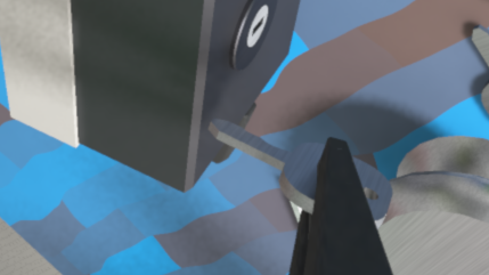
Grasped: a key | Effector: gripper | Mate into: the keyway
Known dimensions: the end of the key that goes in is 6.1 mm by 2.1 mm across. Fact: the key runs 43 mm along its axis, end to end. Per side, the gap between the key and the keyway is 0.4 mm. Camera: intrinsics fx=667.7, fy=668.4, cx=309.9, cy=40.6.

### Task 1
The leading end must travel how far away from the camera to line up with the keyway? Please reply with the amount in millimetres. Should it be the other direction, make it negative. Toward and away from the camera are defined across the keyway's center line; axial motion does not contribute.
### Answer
28
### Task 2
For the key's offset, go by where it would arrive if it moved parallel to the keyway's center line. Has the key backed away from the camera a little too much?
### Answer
No
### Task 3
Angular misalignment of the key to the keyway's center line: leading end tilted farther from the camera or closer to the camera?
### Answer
closer
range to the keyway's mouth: 18.1 cm
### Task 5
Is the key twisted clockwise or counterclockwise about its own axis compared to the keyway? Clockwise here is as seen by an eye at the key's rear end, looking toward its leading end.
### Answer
clockwise
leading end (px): x=211, y=123
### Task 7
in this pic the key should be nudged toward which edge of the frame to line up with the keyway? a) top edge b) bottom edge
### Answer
a
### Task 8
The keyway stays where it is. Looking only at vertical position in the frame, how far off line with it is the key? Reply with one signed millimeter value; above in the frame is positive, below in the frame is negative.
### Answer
-26 mm
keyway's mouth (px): x=257, y=26
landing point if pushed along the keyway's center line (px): x=184, y=111
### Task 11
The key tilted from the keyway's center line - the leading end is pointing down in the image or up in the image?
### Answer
up
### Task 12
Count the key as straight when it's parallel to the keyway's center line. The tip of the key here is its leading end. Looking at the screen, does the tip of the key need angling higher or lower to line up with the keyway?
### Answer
Lower
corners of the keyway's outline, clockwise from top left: x=263, y=15, x=262, y=23, x=251, y=36, x=252, y=28
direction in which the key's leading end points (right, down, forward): [-0.90, -0.41, 0.13]
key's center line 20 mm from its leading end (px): x=291, y=162
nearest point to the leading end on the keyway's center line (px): x=280, y=35
